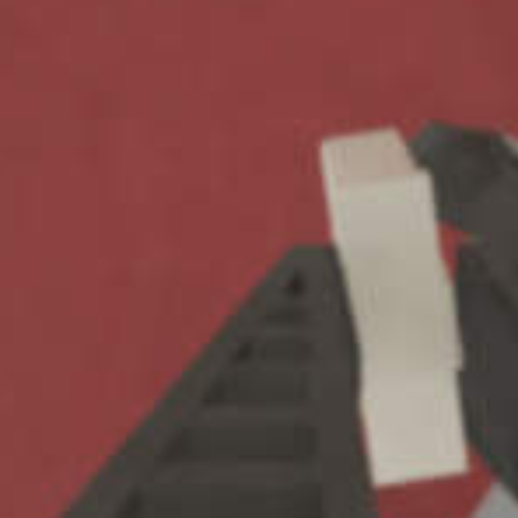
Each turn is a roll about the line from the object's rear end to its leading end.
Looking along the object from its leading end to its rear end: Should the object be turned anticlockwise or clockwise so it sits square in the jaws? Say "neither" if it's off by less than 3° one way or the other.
anticlockwise

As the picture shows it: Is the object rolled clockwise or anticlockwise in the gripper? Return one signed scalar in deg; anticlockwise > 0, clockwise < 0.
9
